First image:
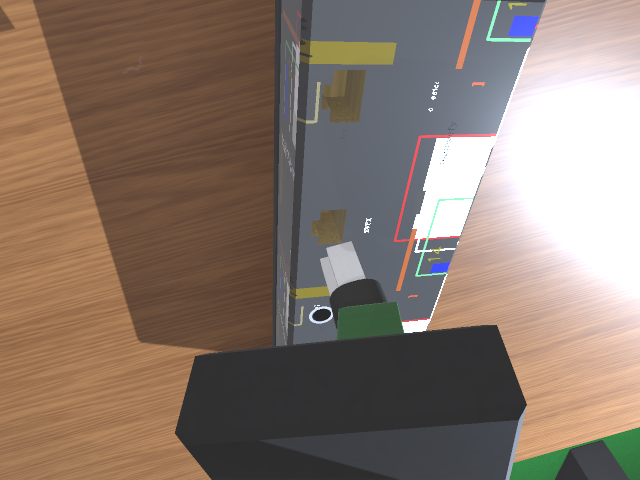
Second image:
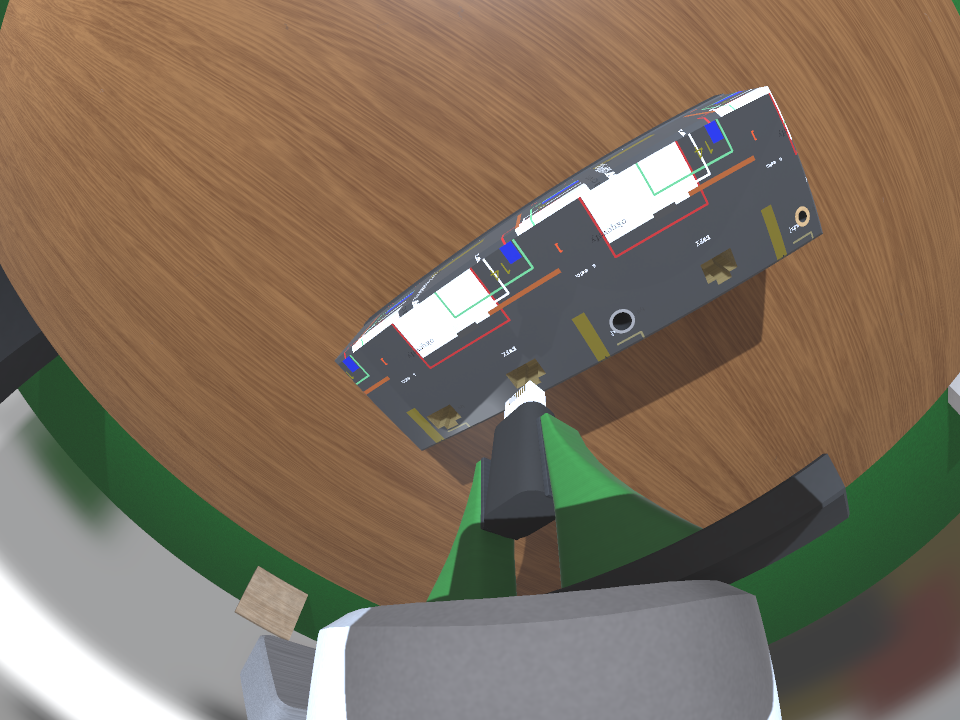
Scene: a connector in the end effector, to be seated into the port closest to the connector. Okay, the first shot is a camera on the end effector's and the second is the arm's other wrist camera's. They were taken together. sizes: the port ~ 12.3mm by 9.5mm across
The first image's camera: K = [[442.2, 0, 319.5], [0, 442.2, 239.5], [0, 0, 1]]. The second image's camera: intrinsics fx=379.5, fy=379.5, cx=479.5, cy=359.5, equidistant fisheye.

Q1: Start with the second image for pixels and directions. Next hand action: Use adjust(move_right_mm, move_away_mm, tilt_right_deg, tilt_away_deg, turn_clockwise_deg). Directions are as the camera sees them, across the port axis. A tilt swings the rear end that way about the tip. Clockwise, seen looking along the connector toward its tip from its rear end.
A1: adjust(-0.1, -0.3, -1, 3, 14)
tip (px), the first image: [341, 258]
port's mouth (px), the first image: [331, 227]
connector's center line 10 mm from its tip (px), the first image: [351, 287]
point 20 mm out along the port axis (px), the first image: [348, 277]
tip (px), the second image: [525, 397]
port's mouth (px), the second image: [525, 373]
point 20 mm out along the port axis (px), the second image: [523, 409]
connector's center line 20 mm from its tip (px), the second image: [524, 436]
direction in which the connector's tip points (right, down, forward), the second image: [0.10, -0.47, 0.88]
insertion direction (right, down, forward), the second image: [0.13, -0.51, 0.85]
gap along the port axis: 13.3 mm
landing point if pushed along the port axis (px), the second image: [526, 374]
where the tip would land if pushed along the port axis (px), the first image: [330, 227]
